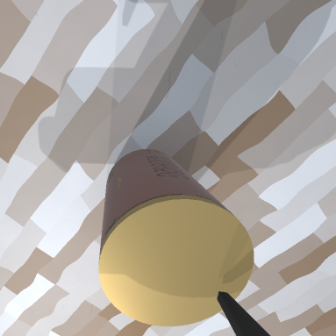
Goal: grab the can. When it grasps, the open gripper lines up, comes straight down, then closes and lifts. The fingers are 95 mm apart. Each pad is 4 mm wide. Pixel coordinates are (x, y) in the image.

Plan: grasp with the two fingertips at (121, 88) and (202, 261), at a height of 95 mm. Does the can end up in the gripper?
No
